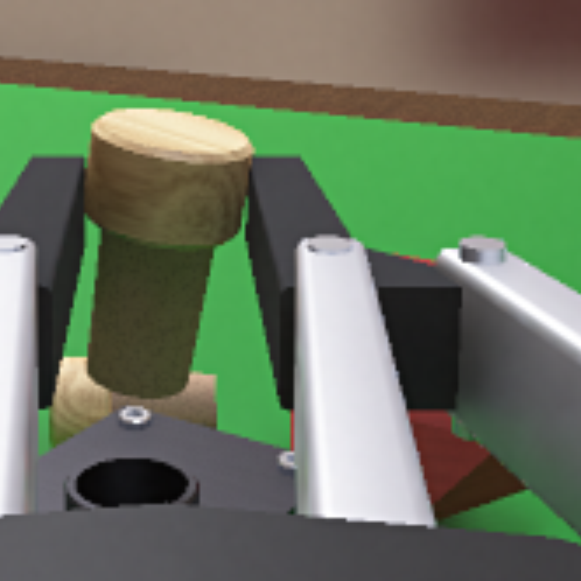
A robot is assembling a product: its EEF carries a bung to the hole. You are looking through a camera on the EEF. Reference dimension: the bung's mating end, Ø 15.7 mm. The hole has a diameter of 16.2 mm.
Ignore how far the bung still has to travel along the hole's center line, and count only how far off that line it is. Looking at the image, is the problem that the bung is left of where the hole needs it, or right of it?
It's right of it.
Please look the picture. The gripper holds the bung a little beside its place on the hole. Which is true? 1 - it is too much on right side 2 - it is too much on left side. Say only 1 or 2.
1
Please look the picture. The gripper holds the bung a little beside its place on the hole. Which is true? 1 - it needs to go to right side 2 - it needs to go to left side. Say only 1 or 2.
2
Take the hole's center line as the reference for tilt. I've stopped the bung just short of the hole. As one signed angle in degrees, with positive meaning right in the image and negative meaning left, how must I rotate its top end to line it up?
-8°
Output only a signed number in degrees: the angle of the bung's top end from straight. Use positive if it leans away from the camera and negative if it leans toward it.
-4
